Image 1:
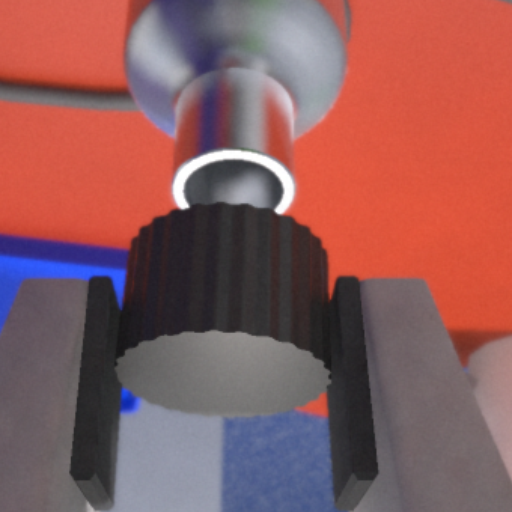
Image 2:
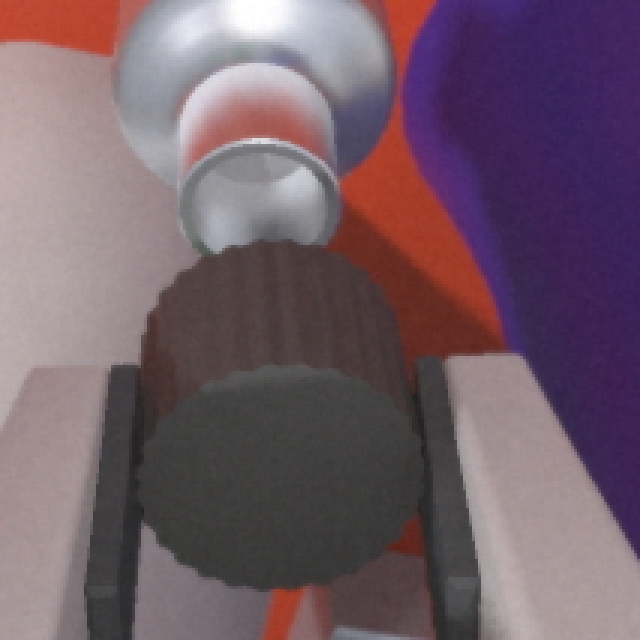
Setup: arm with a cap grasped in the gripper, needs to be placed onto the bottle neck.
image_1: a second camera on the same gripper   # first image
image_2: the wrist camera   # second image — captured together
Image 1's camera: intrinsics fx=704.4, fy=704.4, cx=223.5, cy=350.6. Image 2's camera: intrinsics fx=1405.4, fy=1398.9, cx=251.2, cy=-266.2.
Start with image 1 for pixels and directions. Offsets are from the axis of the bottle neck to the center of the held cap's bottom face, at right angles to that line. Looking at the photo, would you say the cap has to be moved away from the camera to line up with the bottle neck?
Yes

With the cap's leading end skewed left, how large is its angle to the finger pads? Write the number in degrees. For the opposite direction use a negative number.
-2.5

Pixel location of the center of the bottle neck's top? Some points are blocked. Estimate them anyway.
[233, 192]

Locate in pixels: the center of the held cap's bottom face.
[228, 263]

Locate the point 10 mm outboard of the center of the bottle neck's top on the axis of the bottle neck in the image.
[232, 262]

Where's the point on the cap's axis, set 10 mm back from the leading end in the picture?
[223, 346]

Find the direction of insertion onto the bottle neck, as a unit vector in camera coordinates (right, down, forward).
[0.02, -0.90, 0.44]

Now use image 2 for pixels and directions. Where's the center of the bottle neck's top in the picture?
[259, 210]

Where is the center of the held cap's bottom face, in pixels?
[270, 347]

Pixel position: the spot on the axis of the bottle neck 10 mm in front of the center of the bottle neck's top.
[262, 286]

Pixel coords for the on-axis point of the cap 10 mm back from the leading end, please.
[278, 441]

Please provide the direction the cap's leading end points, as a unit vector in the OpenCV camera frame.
[-0.05, -0.31, 0.95]

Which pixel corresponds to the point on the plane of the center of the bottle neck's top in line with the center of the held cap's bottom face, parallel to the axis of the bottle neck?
[265, 245]

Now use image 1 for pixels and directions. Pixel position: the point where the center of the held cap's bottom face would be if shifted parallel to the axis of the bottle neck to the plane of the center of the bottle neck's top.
[229, 171]

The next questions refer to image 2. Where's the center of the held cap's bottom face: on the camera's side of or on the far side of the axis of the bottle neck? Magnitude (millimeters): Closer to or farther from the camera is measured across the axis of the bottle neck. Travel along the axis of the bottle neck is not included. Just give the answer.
far side, 3.9 mm

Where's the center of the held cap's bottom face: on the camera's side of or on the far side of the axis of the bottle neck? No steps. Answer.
far side
